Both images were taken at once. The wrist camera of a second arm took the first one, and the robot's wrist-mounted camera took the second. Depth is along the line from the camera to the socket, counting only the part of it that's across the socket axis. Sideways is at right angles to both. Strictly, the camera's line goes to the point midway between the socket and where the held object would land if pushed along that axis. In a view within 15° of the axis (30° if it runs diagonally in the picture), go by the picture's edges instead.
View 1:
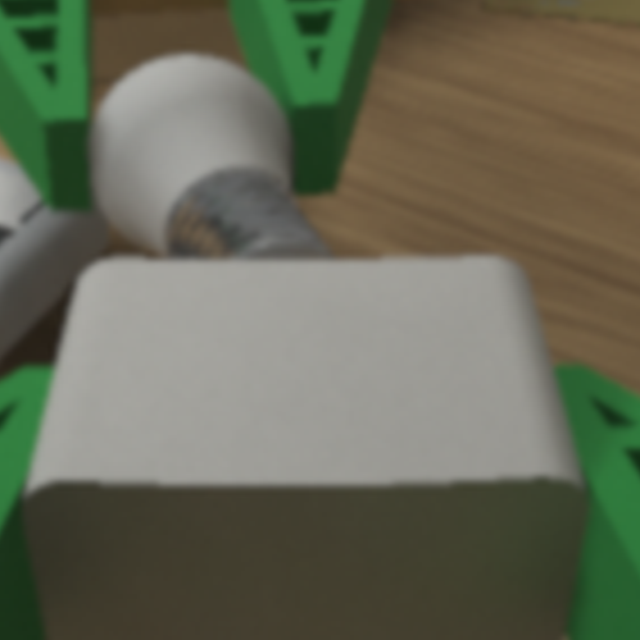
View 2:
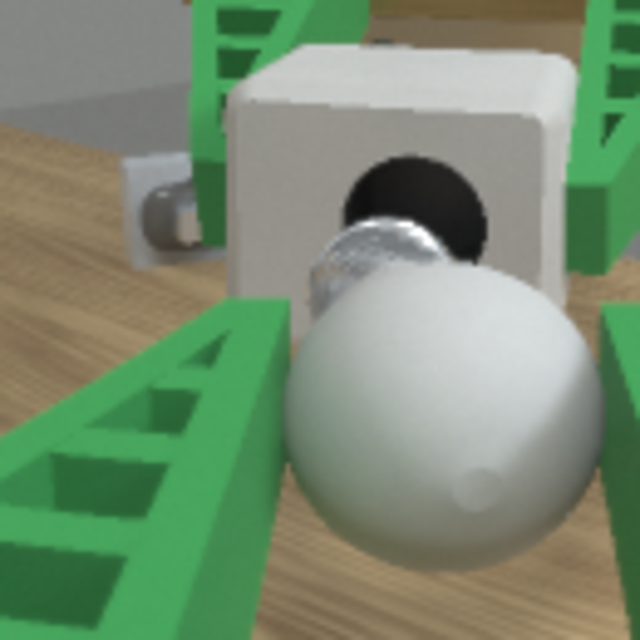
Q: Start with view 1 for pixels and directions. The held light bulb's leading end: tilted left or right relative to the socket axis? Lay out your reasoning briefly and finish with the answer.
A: Leading end at [276, 303]
30 mm back along its center line: [187, 152]
If it were straight, that would be at [279, 144]
The difference has a component of 91.7 px left
At about 8.89 px/mm, that's 91.7 / 8.89 = 10.3 mm
Its back end leans asin(10.3 / 30) = 20° that way, so its leading end points right
Answer: Right

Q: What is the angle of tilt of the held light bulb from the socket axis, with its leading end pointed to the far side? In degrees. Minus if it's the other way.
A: -1

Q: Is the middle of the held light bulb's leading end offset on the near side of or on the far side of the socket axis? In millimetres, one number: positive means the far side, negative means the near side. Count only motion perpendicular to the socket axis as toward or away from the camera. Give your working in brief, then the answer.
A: View 1: leading end at [276, 303], socket at [269, 385]
View 2: leading end at [381, 287], socket at [413, 226]
Let g be the gap along the axis, d the offset away from view 1's camera, and s the offset to the right in view 1
s ≈ 0.5 mm
In view 1 it looks 7.6 mm out along the axis: 0.65 g - 0.76 d = 7.6
In view 2 it looks 6.3 mm out along the axis: 0.33 g + 0.8 d + 0.49 s = 6.3
Solving: g = 13.9 mm, d = 1.9 mm
Answer: 1.9

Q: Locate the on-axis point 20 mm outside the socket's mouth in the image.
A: [272, 249]

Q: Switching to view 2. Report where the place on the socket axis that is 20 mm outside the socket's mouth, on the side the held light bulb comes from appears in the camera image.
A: [372, 290]

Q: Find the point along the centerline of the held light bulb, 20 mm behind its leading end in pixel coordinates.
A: [421, 371]

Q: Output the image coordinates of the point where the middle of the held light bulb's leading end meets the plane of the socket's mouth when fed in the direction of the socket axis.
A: [409, 243]

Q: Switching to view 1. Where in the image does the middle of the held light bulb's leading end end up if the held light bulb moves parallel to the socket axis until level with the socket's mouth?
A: [274, 401]
